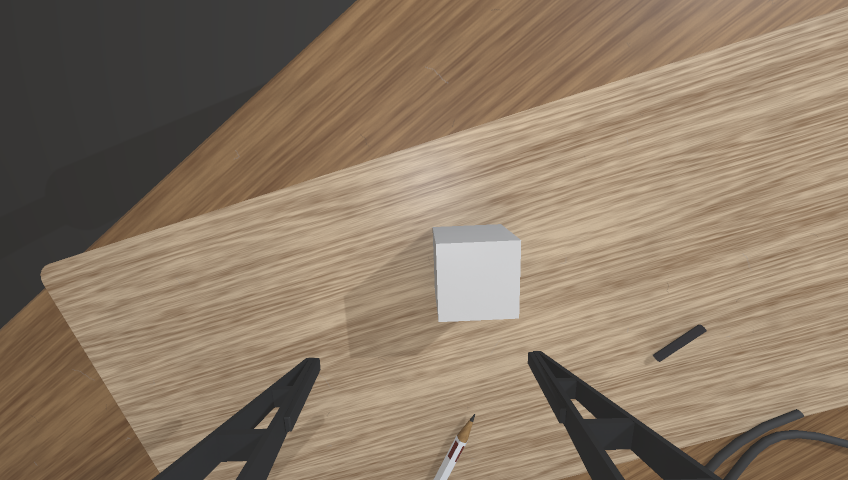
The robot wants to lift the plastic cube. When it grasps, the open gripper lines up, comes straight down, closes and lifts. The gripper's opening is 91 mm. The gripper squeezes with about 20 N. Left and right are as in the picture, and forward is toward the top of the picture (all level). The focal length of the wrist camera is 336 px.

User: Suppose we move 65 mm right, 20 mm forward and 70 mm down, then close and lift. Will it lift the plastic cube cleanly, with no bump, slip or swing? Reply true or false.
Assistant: false
